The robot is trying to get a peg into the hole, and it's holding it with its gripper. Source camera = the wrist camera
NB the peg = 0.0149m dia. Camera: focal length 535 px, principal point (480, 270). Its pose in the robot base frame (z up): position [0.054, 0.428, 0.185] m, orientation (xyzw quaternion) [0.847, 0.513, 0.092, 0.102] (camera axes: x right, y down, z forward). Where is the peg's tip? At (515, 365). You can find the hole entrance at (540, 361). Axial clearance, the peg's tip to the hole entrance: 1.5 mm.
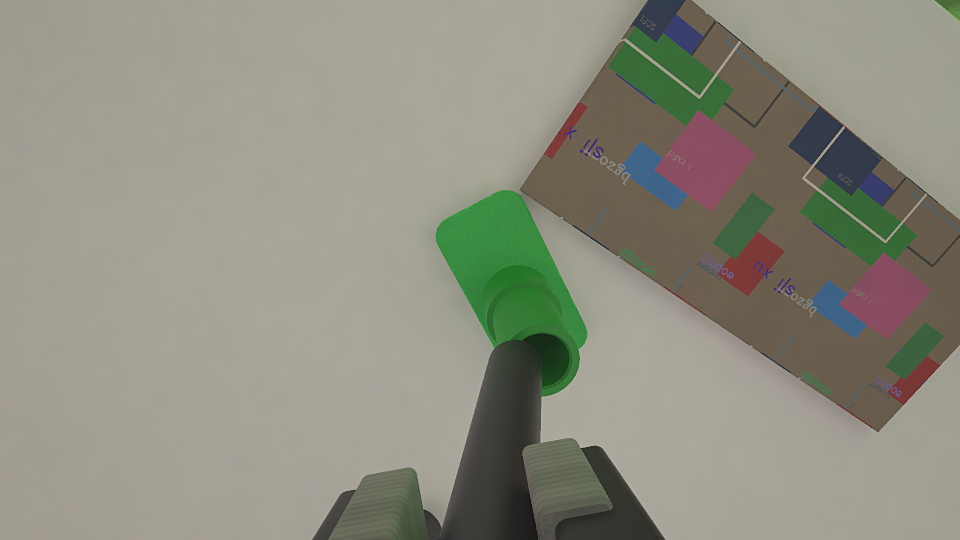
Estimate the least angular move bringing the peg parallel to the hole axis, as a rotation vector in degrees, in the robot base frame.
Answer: [-8, 7, 0]
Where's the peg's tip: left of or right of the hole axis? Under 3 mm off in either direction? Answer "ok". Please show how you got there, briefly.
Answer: Tip at (515, 365), hole at (540, 361)
Gap along the axis ≈ 1.5 mm
Pushed straight in, it lands at (514, 363)
Its miss has a component of 25.6 px left
Scale that way ≈ 3.57 px/mm
Offset = 25.6 / 3.57 = 7.2 mm
So: left
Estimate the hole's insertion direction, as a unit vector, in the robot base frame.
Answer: [0.00, 0.00, -1.00]
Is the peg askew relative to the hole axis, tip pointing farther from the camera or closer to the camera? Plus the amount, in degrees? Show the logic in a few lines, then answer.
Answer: Tip at (515, 365)
50 mm back along its center line: (499, 469)
If it were straight, that would be at (545, 482)
The difference has a component of 22.6 px closer to the camera
At about 4.58 px/mm, that's 22.6 / 4.58 = 4.9 mm
Its rear end leans asin(4.9 / 50) = 6° that way, so its tip points farther from the camera
So: 6 deg farther
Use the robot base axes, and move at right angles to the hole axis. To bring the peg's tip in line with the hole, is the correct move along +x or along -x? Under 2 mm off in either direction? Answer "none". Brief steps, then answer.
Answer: Move right ≈ 7.2 mm, along [0.17, 0.99, 0.00]
Move farther from the camera ≈ 2.0 mm, along [0.99, -0.17, 0.00]
x: 7.2 × 0.17 + 2.0 × 0.99 = 3.2 mm
So: +x
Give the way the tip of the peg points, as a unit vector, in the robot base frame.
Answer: [0.12, 0.13, -0.98]
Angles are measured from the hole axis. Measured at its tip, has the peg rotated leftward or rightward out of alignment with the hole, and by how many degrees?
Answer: Rightward, 9°
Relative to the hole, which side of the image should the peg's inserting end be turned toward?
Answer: Left
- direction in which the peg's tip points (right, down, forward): [0.12, -0.22, 0.97]
